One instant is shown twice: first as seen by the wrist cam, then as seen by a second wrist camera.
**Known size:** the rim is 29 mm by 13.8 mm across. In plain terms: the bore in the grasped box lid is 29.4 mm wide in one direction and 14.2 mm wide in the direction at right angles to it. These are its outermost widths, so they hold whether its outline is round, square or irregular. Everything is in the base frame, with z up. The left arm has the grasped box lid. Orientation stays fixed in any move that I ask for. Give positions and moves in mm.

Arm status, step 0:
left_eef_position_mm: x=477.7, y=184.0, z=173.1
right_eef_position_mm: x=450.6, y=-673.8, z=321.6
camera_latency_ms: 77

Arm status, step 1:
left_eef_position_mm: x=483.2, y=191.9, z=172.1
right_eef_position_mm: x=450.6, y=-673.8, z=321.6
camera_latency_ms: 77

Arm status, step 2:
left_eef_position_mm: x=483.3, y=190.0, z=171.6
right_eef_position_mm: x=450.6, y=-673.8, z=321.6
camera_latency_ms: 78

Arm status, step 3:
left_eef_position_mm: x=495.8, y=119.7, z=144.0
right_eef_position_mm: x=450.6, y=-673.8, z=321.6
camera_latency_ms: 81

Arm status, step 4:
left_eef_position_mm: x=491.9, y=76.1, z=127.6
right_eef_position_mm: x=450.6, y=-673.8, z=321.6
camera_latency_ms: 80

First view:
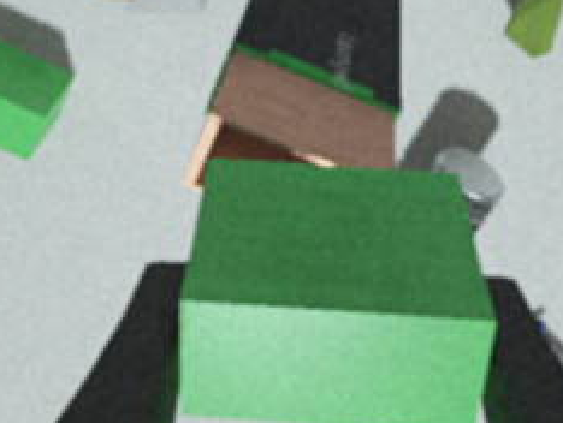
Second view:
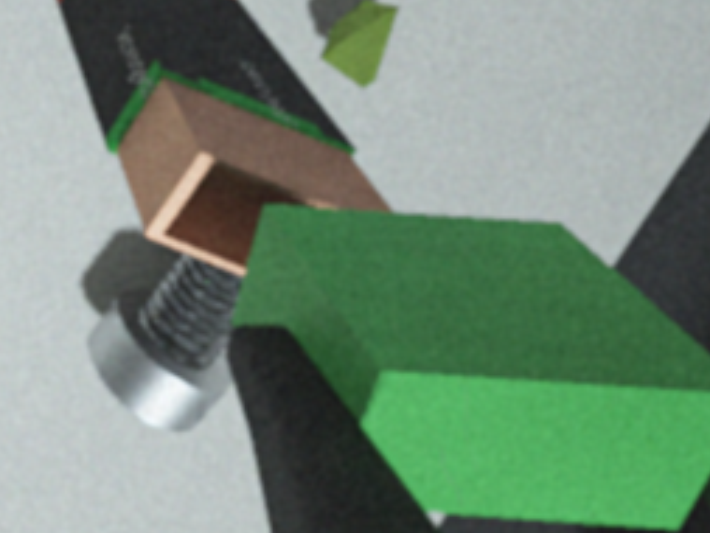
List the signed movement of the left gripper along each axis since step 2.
x=8.6, y=-113.9, z=-44.0

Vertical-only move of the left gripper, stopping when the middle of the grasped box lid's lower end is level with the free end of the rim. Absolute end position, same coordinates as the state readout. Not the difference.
x=491.9, y=76.1, z=116.3

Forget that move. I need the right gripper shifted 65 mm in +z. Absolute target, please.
x=450.6, y=-673.8, z=386.6

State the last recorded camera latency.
80 ms
